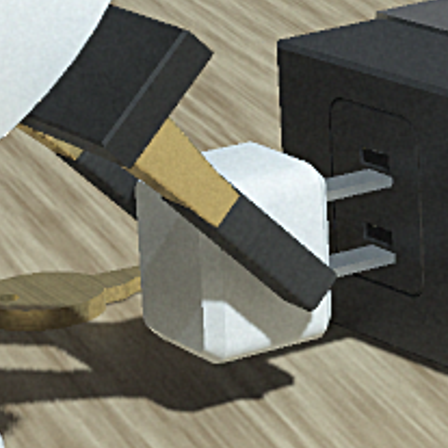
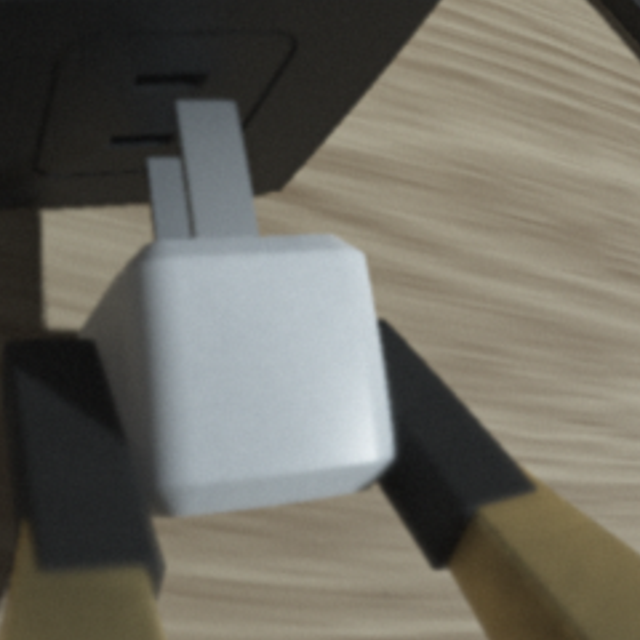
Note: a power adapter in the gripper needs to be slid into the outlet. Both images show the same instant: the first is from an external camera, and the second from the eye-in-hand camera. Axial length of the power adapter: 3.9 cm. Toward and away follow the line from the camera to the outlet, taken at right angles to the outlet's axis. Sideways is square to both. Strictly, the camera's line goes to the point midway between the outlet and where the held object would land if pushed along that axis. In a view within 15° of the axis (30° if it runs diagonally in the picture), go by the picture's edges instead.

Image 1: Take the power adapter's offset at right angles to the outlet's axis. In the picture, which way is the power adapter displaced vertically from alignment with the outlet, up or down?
Down

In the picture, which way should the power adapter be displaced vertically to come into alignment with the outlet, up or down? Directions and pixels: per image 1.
Up

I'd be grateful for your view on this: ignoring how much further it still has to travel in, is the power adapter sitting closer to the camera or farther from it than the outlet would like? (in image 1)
closer

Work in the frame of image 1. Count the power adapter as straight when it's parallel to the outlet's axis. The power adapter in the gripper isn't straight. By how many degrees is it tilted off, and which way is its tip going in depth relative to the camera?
3°, tip toward the camera

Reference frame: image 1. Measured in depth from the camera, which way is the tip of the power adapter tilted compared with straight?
Toward the camera
